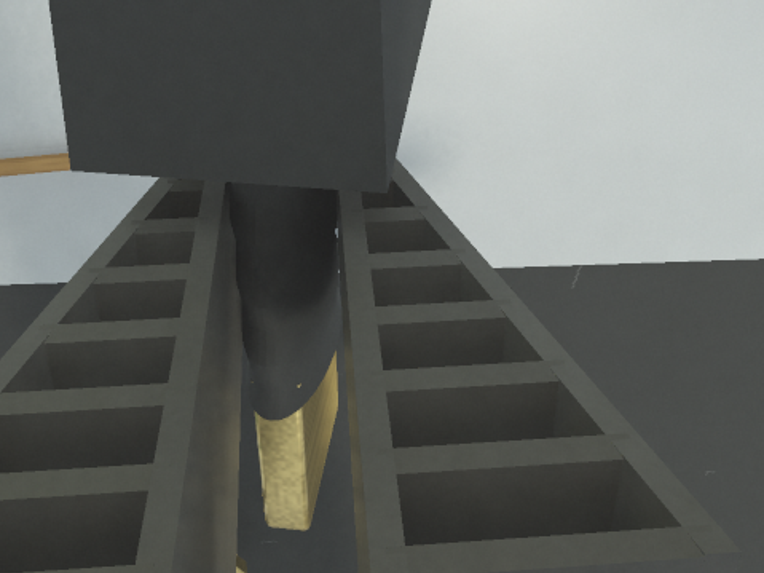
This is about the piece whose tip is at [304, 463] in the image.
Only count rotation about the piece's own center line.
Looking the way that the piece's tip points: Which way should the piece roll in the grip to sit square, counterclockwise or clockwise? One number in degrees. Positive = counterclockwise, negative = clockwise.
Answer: +12.0
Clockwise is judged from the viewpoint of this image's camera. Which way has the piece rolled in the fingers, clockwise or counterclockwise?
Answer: Clockwise
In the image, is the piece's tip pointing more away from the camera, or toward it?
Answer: Away
